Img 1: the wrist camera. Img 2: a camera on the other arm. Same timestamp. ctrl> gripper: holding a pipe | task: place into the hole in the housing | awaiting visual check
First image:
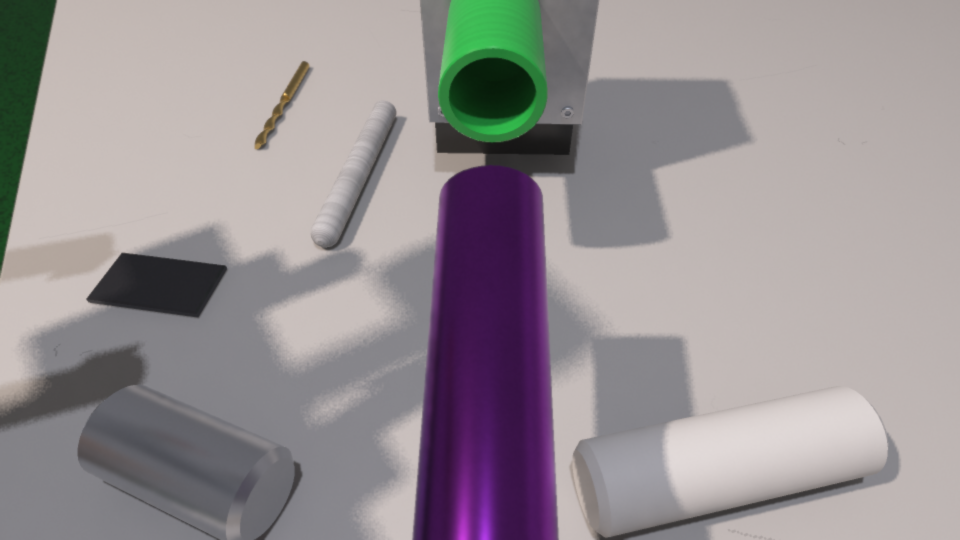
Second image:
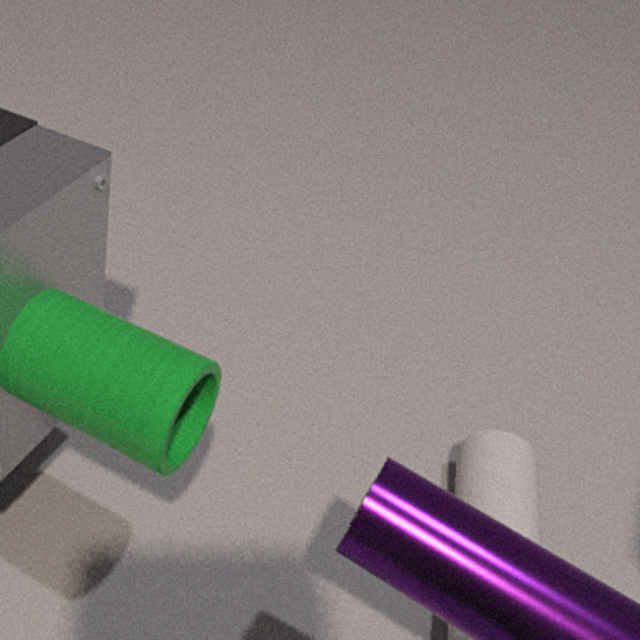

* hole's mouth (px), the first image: (492, 98)
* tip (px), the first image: (491, 201)
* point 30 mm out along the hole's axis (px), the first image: (490, 173)
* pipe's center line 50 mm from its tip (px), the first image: (487, 436)
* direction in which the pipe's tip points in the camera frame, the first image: [0.02, -0.83, 0.56]
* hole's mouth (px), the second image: (191, 419)
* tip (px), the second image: (361, 503)
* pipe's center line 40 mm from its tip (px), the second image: (558, 623)
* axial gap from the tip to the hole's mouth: 39.1 mm
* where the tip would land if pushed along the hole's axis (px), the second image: (192, 418)
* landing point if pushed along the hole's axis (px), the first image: (493, 98)

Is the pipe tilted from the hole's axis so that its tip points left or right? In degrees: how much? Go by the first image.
0 degrees

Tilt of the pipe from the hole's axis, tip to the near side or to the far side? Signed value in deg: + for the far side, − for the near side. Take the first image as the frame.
-8

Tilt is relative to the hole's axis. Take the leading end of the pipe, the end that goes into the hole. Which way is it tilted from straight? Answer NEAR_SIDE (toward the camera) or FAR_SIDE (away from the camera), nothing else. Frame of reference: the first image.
NEAR_SIDE

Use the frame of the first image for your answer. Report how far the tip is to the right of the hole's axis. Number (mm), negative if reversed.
0.2

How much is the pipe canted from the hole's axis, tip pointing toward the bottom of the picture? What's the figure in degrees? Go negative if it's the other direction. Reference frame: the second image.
-5

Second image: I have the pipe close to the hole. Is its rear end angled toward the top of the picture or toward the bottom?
Bottom
